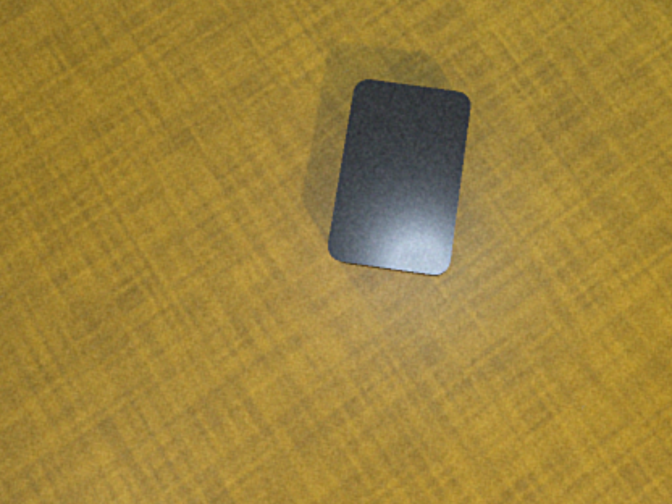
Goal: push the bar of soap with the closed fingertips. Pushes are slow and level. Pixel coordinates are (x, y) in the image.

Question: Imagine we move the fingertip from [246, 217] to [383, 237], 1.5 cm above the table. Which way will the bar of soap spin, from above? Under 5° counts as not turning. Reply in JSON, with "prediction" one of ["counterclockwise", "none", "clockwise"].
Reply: {"prediction": "counterclockwise"}
